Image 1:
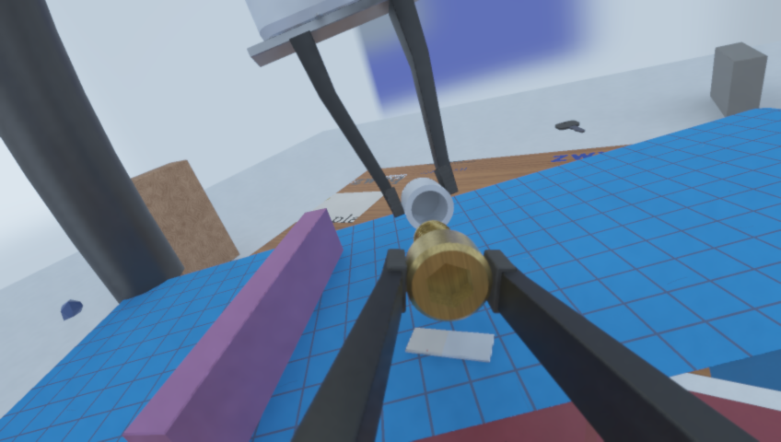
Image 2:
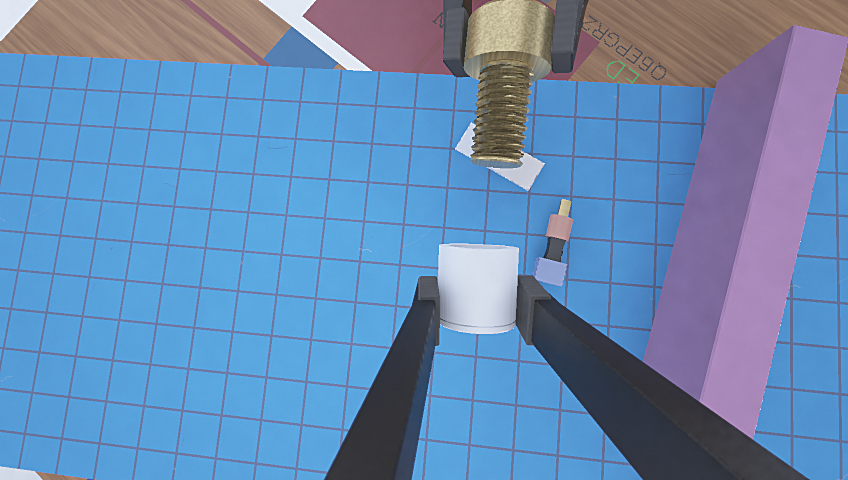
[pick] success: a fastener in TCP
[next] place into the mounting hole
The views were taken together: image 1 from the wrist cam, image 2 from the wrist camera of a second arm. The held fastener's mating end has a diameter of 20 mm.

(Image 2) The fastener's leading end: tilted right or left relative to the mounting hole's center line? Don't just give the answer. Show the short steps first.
Leading end at (495, 164)
50 mm back along its center line: (510, 25)
If it were straight, that would be at (501, 26)
The difference has a component of 9.5 px right
At about 2.82 px/mm, that's 9.5 / 2.82 = 3.4 mm
Its tail end leans asin(3.4 / 50) = 4° that way, so its leading end points left
=> Left
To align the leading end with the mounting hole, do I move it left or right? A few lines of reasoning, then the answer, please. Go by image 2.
Leading end at (495, 164), mounting hole at (478, 246)
Gap along the axis ≈ 30.2 mm
Pushed straight in, it lands at (492, 245)
Its miss has a component of 14.2 px right
Scale that way ≈ 2.76 px/mm
Offset = 14.2 / 2.76 = 5.1 mm
=> Left
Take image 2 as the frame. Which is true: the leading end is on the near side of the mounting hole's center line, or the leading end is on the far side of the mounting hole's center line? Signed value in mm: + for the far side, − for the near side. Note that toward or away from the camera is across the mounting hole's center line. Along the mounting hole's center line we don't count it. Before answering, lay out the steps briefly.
Image 2: leading end at (495, 164), mounting hole at (478, 246)
Image 1: leading end at (432, 238), mounting hole at (429, 208)
Let g be the gap along the axis, d the offset away from image 2's camera, and s the offset to the right in image 2
s ≈ 5.1 mm
In image 2 it looks 30.6 mm out along the axis: 1.0 g + 0.07 d = 30.6
In image 1 it looks 12.7 mm out along the axis: 0.29 g + 0.86 d - 0.42 s = 12.7
Solving: g = 30.1 mm, d = 7.1 mm
=> +7.1
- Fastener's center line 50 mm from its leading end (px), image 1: (449, 283)
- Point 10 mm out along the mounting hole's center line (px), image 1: (432, 213)
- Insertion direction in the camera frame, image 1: [-0.07, -0.27, 0.96]
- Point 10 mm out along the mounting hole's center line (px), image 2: (479, 218)
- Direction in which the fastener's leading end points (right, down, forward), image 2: [-0.09, 0.99, 0.07]
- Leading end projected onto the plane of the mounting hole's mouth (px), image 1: (423, 222)
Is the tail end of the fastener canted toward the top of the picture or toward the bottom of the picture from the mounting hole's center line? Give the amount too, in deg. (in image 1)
0°
